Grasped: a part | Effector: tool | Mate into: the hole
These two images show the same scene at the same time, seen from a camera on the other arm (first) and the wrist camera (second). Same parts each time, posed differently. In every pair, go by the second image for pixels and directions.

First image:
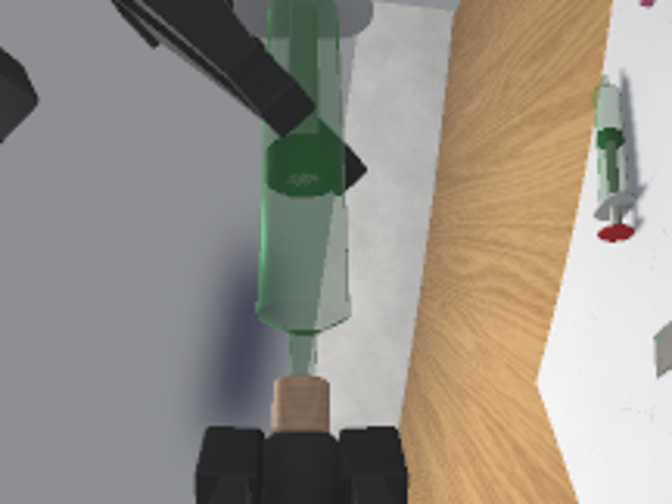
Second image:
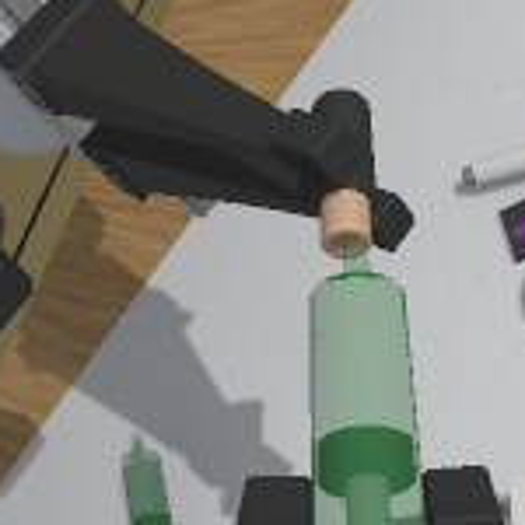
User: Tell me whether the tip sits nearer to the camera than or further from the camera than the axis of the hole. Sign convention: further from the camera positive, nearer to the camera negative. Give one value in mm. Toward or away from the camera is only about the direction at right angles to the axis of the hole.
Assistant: -0.4
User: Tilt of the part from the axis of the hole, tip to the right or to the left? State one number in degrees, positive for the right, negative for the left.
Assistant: 0
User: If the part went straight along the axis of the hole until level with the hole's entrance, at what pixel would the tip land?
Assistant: (354, 243)

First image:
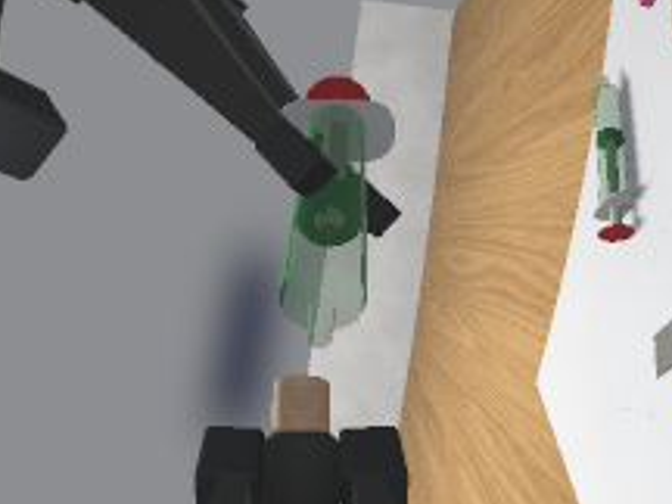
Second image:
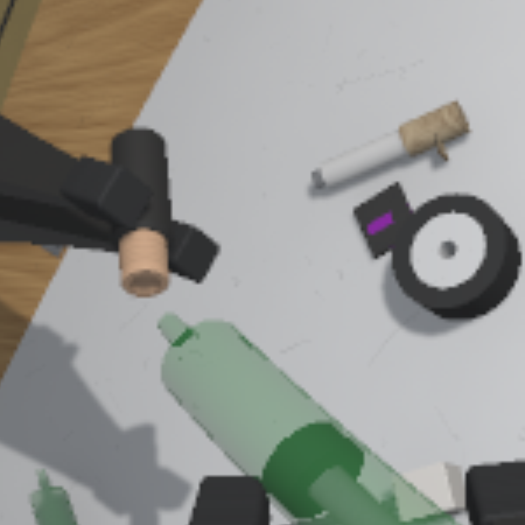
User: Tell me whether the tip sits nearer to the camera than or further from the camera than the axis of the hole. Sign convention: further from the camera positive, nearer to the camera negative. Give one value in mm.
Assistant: 1.2
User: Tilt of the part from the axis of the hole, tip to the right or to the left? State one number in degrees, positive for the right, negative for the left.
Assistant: -26
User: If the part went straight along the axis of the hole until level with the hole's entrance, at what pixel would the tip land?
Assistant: (164, 286)

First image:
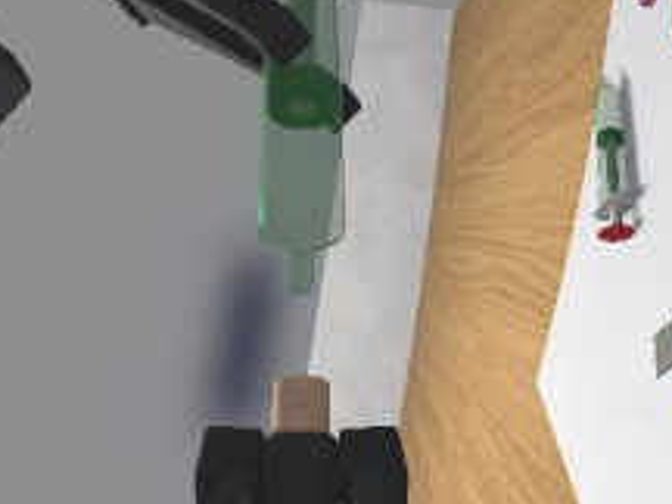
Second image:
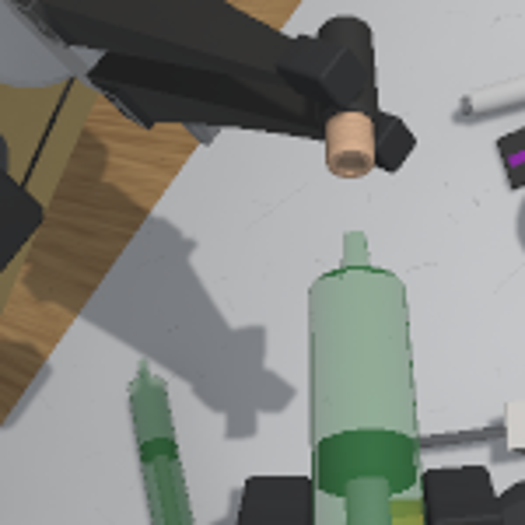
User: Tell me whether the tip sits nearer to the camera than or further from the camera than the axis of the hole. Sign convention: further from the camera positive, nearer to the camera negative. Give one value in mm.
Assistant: 0.0
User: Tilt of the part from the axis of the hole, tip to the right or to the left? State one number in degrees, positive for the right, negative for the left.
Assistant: 0
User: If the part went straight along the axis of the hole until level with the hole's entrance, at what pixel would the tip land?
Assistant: (350, 164)
